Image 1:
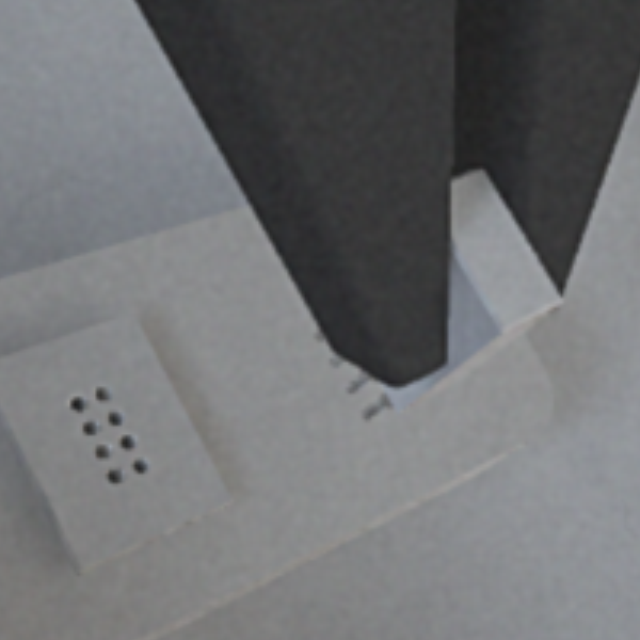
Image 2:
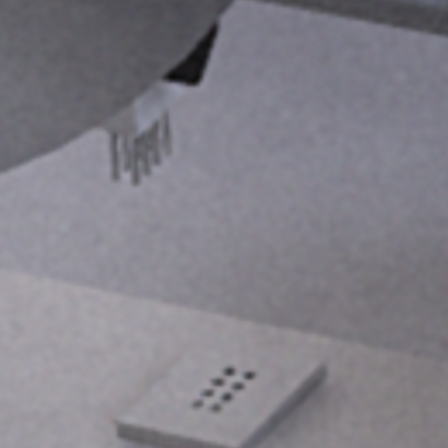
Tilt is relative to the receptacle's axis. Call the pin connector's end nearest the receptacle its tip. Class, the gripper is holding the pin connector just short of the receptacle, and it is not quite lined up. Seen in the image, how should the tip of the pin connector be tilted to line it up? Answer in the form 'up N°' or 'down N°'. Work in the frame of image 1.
down 2.1°
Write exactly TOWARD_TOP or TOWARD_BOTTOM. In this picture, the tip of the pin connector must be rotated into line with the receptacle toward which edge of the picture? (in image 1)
TOWARD_BOTTOM
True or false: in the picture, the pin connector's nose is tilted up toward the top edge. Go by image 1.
True
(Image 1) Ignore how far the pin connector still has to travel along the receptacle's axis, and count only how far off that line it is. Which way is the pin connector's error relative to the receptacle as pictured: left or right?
Right
